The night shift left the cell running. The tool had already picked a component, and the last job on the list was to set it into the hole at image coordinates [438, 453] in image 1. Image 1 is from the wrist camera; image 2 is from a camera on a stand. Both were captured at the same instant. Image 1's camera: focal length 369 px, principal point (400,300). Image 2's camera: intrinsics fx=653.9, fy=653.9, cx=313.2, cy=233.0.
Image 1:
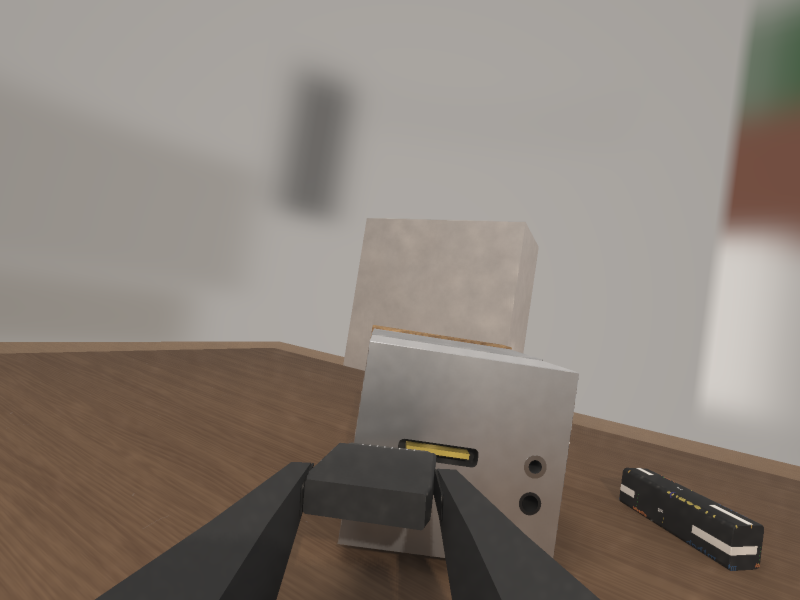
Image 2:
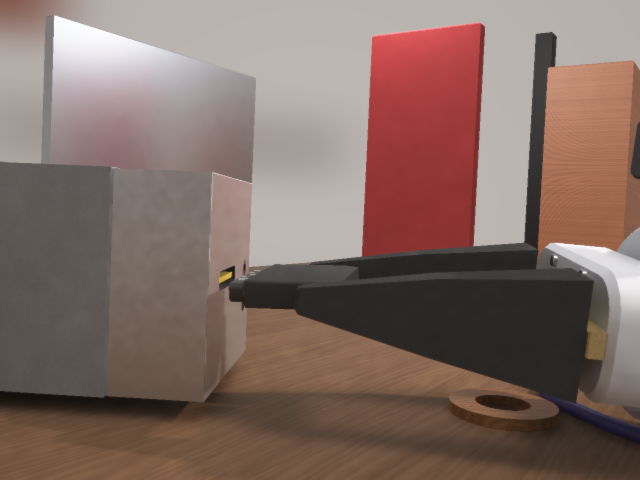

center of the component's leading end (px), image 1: (388,456)
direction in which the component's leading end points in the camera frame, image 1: [0.14, 0.10, 0.99]
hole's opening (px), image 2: (227,277)
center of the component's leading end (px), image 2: (244,284)
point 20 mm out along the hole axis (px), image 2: (273,279)
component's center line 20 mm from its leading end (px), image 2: (293,285)
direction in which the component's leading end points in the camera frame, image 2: [-0.97, -0.01, 0.25]
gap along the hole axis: 11.2 mm
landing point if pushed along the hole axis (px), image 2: (216,282)
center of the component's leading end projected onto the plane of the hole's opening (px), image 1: (388,445)

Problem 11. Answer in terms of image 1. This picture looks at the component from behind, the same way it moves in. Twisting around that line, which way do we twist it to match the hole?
Clockwise.

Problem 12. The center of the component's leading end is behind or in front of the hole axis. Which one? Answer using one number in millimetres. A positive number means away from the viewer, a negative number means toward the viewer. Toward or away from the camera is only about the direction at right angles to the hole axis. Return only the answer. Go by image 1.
-7.8

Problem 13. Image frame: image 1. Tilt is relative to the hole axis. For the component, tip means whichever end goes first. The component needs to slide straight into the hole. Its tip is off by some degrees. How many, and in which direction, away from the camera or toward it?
6 degrees, away from the camera.

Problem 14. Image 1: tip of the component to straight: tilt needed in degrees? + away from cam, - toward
-6°
